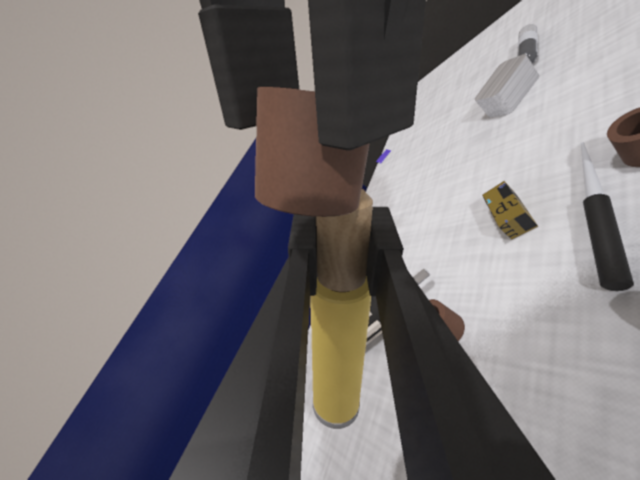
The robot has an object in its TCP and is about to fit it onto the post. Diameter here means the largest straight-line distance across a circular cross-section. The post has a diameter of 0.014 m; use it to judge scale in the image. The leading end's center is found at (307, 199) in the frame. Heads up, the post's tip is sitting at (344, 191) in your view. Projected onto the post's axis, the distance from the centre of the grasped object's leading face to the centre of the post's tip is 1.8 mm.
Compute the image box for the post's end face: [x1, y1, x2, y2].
[324, 185, 365, 199]

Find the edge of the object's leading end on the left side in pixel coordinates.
(256, 193)

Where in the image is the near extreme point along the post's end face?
(345, 199)

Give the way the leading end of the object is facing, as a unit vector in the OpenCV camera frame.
[-0.11, 0.91, 0.39]

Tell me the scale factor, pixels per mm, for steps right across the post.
4.1

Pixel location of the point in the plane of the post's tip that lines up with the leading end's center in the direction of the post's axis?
(307, 207)

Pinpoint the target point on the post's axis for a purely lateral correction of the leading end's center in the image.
(345, 184)

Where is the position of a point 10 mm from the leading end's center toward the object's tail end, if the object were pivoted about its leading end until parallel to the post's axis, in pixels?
(306, 151)

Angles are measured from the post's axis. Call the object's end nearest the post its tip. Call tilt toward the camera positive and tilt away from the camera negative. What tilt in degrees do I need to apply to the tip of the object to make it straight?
-6.0°

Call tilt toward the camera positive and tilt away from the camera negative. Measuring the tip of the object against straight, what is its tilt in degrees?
+6.0°

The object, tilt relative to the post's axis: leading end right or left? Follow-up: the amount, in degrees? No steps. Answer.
left, 6.5 degrees

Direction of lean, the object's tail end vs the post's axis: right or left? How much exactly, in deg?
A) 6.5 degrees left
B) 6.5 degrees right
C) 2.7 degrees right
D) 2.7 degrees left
B

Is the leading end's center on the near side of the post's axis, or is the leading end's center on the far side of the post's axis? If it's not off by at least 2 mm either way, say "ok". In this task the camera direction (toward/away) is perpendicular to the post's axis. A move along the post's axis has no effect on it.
near side

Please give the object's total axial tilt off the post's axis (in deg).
8.9 degrees
